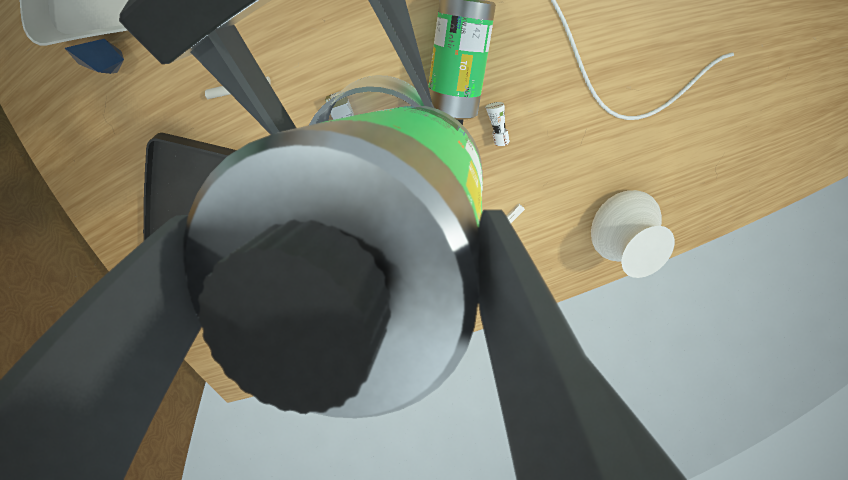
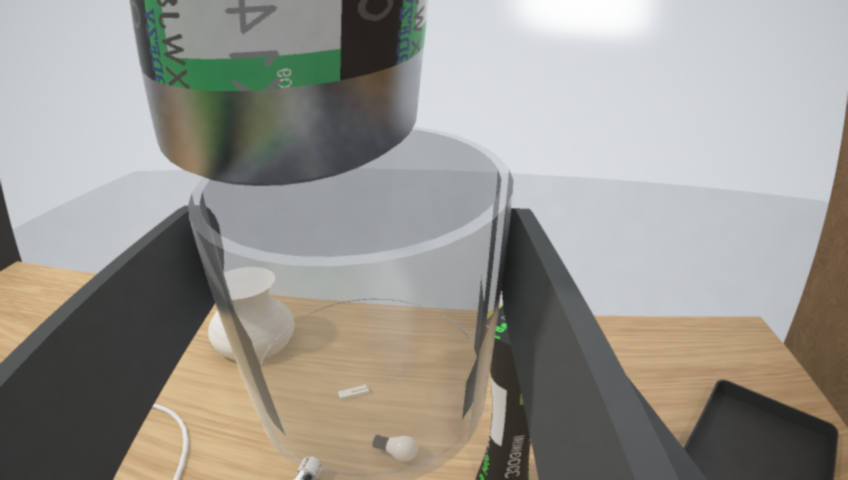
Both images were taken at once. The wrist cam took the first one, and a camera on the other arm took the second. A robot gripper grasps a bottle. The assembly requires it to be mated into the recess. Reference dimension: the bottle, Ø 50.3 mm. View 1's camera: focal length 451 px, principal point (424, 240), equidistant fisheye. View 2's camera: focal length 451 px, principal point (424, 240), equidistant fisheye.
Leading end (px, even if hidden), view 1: (416, 171)
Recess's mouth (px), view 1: (371, 156)
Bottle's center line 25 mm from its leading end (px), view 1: (405, 184)
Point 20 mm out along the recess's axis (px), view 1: (366, 170)
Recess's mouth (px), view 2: (348, 172)
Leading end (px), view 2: (286, 116)
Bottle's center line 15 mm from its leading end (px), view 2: (282, 42)
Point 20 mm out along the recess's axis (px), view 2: (341, 55)
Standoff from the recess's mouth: 7 mm
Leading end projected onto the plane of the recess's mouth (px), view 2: (290, 150)
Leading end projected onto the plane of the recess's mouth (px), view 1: (415, 165)
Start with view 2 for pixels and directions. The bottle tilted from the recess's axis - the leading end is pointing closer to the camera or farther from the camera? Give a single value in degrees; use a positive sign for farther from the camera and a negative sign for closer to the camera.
11
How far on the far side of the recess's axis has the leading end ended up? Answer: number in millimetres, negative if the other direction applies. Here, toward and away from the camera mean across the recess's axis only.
15
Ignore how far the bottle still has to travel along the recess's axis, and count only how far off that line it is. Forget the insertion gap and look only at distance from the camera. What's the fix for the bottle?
Move it toward the camera.
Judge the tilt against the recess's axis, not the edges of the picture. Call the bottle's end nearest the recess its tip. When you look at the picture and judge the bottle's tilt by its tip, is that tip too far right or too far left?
The tip is too far left.
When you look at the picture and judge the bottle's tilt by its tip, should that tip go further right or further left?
The tip should go further right.
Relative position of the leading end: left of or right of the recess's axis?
Left
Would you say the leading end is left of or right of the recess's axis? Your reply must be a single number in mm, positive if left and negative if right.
10
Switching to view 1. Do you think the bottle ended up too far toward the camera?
No
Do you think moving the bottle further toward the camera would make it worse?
No
